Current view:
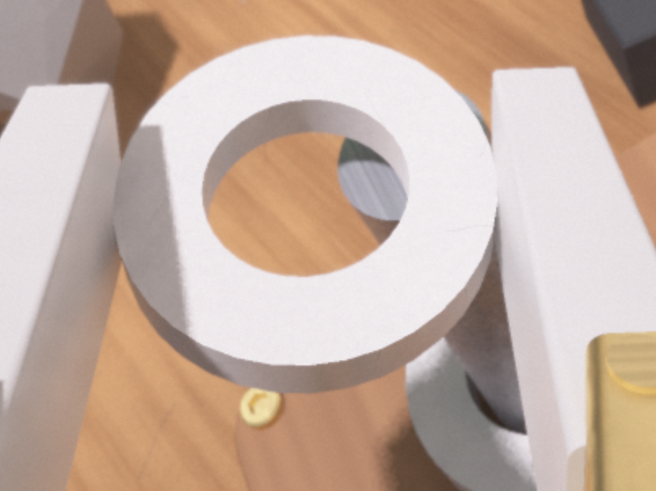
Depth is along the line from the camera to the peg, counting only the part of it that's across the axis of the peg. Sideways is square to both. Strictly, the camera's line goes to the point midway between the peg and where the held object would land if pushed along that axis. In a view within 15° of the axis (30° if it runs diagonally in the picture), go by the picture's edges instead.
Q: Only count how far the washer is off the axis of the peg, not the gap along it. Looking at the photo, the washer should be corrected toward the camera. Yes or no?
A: No

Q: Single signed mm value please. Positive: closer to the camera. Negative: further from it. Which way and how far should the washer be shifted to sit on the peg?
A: -4.8

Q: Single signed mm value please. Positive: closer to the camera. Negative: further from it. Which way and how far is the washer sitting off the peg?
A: 4.8

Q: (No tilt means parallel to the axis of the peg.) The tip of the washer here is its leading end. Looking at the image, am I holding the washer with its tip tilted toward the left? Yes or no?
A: Yes

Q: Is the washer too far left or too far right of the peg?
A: left

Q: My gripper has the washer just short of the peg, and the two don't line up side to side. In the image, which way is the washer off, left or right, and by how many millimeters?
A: Left, 11.6 mm

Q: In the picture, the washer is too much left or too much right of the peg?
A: Too much left
